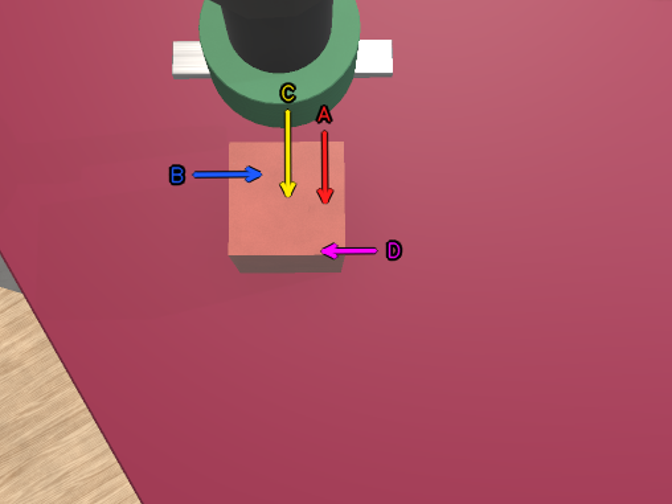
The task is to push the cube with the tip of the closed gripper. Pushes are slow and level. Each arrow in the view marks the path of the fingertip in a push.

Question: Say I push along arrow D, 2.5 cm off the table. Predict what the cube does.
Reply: It slides, and turns clockwise by about 15° (seen from above).
